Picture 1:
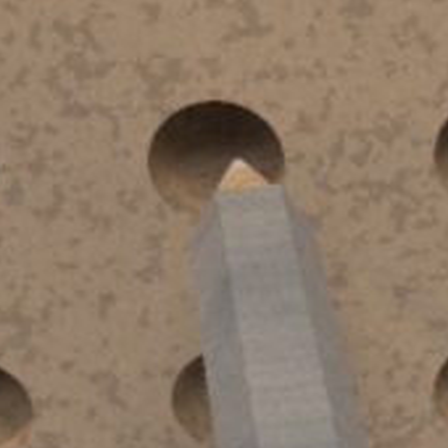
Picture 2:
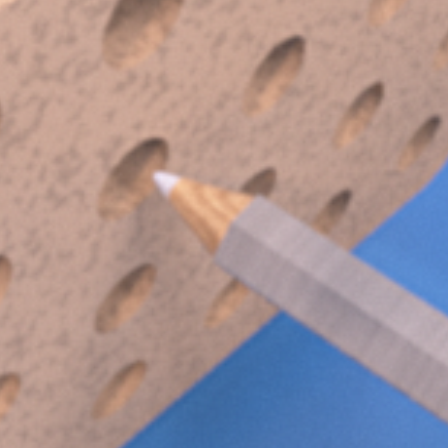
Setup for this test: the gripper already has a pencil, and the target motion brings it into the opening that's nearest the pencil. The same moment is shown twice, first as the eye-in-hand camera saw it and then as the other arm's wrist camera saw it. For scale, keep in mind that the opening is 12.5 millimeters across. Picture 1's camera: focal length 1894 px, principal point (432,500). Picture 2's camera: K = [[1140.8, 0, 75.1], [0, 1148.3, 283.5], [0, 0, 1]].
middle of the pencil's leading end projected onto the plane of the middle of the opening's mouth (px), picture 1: (238,155)
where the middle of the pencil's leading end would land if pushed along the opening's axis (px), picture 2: (145,167)
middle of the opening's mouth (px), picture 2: (133,179)
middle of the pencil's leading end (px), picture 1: (238,164)
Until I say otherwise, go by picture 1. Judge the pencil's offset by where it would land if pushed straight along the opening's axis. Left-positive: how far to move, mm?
1.9 mm
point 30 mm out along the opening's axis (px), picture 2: (318,329)
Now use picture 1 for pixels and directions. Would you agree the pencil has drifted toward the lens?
Yes
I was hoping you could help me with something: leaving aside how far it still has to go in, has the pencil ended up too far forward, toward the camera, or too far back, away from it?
forward
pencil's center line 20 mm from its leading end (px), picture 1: (259,276)
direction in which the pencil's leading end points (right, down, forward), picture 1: [-0.17, -0.60, 0.78]
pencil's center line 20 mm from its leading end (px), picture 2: (287,263)
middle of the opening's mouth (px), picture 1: (216,163)
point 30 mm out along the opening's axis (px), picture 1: (210,339)
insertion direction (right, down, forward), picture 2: [-0.68, -0.60, 0.42]
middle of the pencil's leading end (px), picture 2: (155,175)
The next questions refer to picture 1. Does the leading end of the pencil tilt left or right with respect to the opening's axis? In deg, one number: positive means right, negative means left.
-5
